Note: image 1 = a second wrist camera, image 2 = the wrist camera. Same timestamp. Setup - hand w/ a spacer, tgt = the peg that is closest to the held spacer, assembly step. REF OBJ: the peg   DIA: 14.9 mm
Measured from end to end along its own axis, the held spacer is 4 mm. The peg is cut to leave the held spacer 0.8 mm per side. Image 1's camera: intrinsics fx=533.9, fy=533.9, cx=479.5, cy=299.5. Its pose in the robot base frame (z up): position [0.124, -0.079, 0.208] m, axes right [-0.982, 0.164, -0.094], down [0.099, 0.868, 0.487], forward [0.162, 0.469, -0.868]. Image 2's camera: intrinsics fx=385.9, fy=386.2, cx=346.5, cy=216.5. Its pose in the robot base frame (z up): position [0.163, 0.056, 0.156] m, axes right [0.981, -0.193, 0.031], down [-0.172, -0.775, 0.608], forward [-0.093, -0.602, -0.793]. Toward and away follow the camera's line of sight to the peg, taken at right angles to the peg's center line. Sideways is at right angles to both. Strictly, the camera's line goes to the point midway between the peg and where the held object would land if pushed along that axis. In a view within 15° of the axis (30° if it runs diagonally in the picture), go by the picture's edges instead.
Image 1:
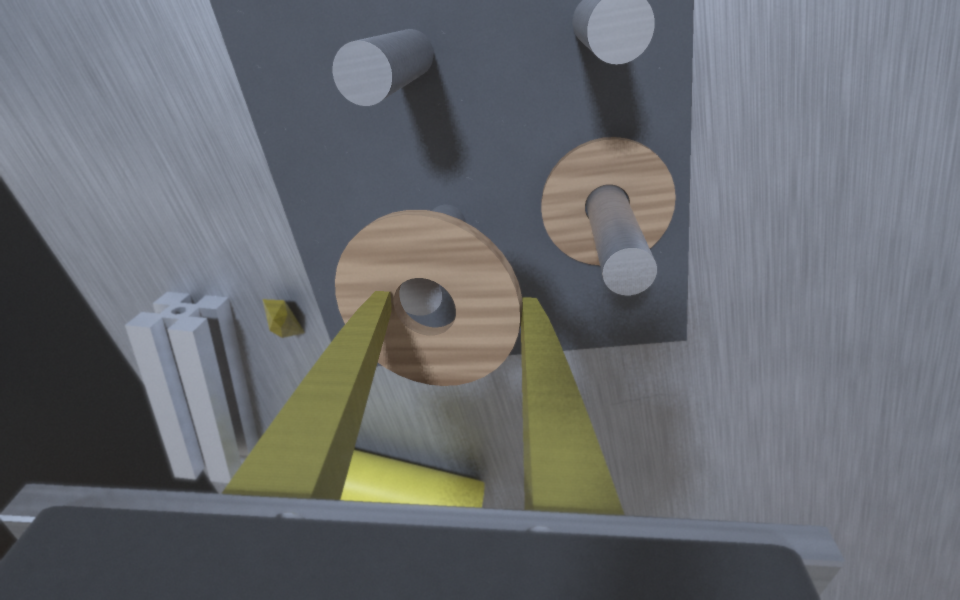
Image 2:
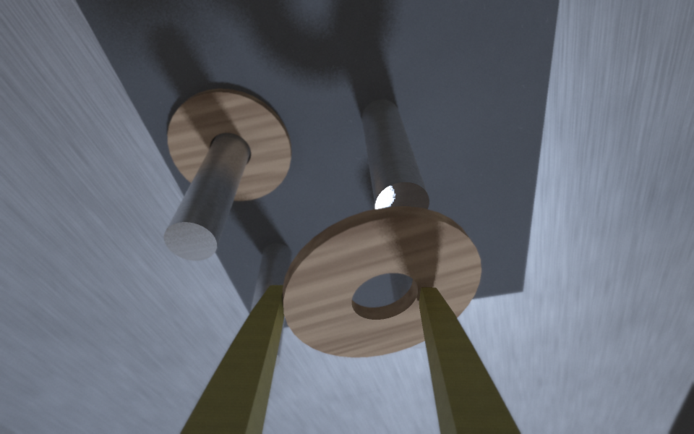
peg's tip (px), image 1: (417, 294)
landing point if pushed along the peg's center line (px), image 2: (373, 233)
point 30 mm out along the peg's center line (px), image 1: (394, 351)
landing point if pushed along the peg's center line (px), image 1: (441, 265)
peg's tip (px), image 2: (402, 204)
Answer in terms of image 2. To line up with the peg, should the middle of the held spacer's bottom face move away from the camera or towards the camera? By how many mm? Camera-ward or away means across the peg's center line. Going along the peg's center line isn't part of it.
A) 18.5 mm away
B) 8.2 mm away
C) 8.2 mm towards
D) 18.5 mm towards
C
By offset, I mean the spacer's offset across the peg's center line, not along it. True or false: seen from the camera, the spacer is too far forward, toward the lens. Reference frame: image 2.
False
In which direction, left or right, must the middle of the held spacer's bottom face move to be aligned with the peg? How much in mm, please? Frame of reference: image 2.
right, 9.4 mm
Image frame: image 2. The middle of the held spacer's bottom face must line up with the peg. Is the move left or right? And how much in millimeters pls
right, 9.4 mm
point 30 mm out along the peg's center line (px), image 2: (422, 286)
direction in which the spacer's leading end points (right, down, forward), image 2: [-0.18, -0.60, 0.78]
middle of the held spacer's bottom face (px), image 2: (380, 285)
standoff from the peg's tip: 20.2 mm
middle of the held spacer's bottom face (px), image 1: (429, 299)
